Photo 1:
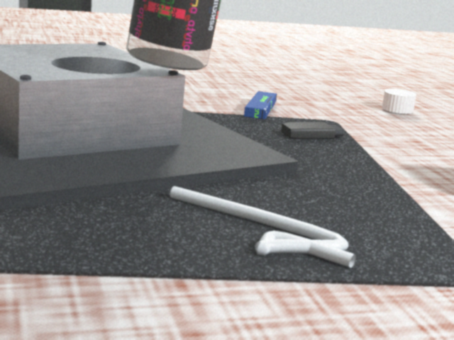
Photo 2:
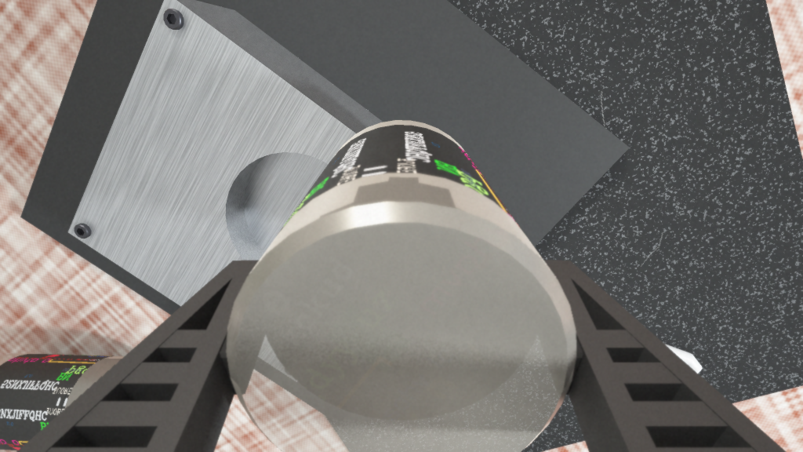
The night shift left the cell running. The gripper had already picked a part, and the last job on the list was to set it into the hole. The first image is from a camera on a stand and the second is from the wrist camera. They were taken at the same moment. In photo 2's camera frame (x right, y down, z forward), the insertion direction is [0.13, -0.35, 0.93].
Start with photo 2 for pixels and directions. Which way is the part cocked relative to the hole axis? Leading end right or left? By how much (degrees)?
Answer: 7° left

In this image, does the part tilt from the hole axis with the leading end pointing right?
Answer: No

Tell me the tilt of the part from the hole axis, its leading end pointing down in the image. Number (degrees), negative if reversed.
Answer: -1

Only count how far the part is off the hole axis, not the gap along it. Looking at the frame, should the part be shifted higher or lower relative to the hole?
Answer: Lower

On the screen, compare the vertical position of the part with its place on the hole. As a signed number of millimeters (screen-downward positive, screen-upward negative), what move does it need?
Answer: +14.4 mm
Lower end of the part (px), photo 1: [166, 58]
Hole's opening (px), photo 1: [96, 65]
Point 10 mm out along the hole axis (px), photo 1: [96, 48]
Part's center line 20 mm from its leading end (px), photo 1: [172, 26]
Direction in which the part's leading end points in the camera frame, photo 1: [-0.21, 0.91, 0.35]
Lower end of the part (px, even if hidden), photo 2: [401, 198]
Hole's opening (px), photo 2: [295, 225]
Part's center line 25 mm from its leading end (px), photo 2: [401, 225]
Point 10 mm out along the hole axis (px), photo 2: [285, 235]
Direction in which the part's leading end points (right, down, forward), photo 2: [0.00, -0.36, 0.93]
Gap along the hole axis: 8.0 mm
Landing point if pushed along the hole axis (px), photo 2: [404, 191]
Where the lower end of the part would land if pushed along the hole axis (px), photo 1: [165, 71]

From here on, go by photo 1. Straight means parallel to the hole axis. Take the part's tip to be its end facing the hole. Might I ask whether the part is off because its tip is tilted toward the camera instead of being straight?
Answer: No

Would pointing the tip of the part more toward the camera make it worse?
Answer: No
